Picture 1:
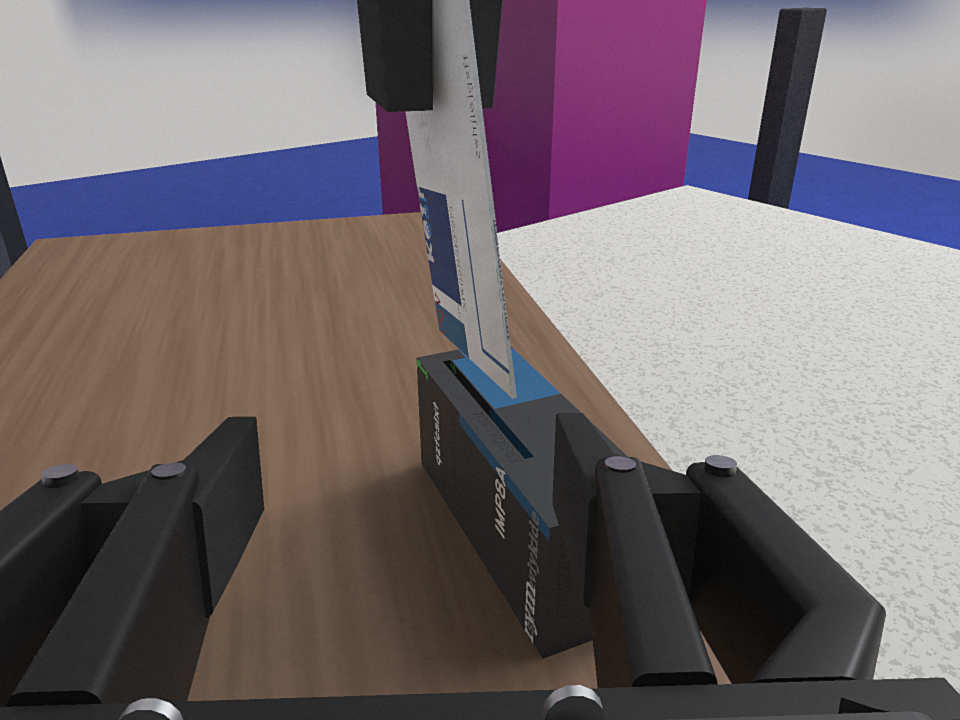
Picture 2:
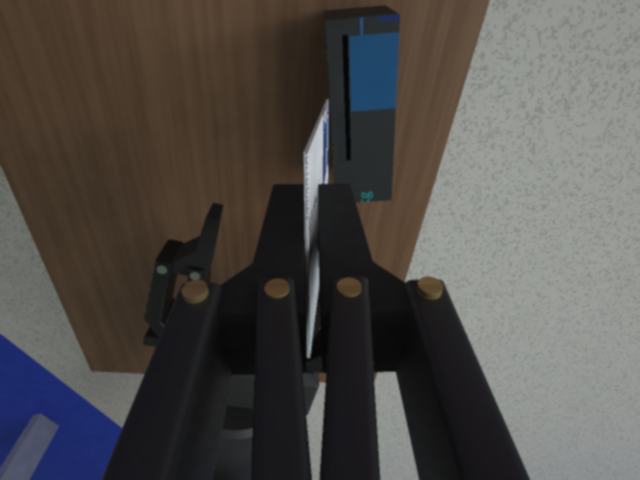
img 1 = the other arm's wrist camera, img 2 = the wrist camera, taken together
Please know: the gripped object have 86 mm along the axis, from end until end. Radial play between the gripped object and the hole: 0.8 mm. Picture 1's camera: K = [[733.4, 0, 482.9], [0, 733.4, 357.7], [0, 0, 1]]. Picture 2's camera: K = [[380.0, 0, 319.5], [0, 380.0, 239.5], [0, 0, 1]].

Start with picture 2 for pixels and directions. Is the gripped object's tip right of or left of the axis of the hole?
Left
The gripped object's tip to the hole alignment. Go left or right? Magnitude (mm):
Right, 11.9 mm
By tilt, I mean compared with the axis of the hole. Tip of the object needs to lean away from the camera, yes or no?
No
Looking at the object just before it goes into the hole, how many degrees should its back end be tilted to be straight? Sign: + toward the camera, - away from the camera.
-10°
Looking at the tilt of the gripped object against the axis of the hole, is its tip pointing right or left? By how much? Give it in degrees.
Right, 3°
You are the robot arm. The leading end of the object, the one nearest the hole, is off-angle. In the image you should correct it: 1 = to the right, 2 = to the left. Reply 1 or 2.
2
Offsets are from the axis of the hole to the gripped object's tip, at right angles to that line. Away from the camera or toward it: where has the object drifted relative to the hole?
Away from it
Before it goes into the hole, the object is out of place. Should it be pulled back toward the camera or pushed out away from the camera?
Pulled back
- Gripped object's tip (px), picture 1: (472, 360)
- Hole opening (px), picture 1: (483, 403)
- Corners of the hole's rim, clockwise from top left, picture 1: (442, 361), (450, 359), (534, 456), (524, 459)
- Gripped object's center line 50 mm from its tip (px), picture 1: (441, 137)
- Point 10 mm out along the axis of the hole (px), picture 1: (483, 371)
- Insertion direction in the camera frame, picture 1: [0.00, 0.89, 0.46]
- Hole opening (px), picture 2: (347, 103)
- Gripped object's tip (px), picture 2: (326, 165)
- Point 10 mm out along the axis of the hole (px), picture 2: (348, 110)
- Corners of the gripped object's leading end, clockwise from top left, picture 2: (326, 103), (329, 103), (327, 220), (325, 220)
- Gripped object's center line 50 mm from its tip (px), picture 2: (318, 210)
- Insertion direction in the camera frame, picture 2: [-0.01, -0.59, 0.81]
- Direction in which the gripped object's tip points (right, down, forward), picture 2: [0.07, -0.45, 0.89]
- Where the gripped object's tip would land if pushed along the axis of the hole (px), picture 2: (325, 143)
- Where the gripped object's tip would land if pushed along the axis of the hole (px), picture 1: (473, 447)
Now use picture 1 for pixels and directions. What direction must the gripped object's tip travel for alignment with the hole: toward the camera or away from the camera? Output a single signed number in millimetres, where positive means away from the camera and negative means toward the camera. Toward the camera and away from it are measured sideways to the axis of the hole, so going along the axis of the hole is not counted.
21.0
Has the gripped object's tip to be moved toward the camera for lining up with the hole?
No
